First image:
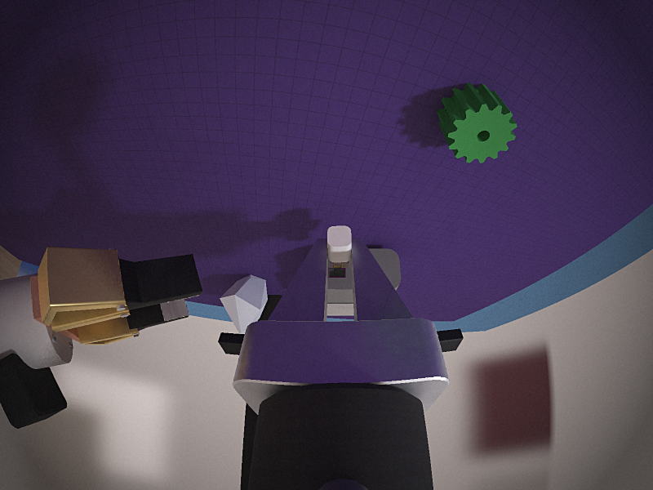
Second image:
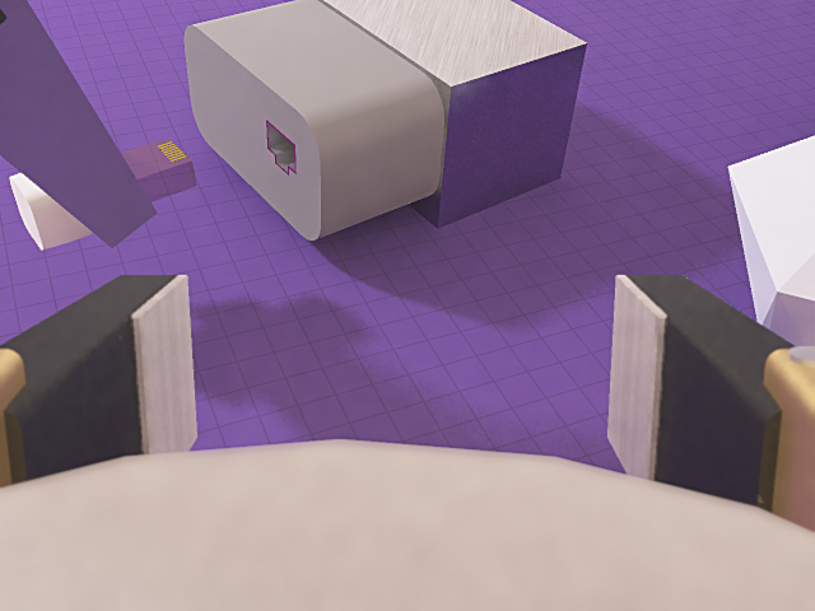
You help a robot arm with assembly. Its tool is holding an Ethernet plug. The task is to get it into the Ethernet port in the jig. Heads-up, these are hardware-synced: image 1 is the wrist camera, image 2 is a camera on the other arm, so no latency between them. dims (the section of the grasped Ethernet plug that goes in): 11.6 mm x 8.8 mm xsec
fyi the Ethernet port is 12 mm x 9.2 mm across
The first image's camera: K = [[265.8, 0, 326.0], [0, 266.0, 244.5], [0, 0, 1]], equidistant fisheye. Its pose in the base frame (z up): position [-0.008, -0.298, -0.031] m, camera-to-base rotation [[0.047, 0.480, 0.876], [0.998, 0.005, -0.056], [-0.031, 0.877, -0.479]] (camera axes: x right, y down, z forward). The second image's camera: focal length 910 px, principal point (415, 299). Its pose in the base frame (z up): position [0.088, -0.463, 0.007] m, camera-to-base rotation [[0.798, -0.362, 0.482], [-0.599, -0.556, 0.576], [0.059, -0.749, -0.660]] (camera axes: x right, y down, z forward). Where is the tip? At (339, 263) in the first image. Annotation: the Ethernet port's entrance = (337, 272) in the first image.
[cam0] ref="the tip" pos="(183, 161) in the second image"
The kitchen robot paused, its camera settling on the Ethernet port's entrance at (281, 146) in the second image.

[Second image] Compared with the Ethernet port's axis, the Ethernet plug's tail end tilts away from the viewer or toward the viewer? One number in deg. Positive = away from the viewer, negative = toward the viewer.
1
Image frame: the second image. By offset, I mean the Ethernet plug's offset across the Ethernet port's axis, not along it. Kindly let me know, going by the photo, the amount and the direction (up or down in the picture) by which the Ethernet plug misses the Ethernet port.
Up, 3.5 mm
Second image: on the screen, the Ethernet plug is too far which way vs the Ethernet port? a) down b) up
b
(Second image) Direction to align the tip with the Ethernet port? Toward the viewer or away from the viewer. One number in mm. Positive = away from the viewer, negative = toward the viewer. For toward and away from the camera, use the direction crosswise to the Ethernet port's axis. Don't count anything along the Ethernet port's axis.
0.4
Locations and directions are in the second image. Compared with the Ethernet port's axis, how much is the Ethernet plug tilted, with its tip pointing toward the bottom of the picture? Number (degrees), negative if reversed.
-1
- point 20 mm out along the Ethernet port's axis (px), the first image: (336, 261)
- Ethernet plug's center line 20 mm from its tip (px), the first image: (339, 248)
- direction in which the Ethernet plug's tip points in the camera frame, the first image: [0.04, 0.50, 0.86]
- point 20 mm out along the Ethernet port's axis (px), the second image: (203, 171)
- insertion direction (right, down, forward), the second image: [0.80, -0.36, 0.48]
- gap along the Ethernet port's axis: 23.7 mm
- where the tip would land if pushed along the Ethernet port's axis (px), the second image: (276, 132)
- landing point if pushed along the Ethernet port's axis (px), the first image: (339, 276)
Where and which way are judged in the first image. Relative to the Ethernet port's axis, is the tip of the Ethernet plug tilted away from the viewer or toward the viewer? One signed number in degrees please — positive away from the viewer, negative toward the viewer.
-1
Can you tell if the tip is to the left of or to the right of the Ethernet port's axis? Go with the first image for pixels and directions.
right
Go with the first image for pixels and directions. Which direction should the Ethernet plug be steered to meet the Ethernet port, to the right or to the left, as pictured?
It should be steered to the left.
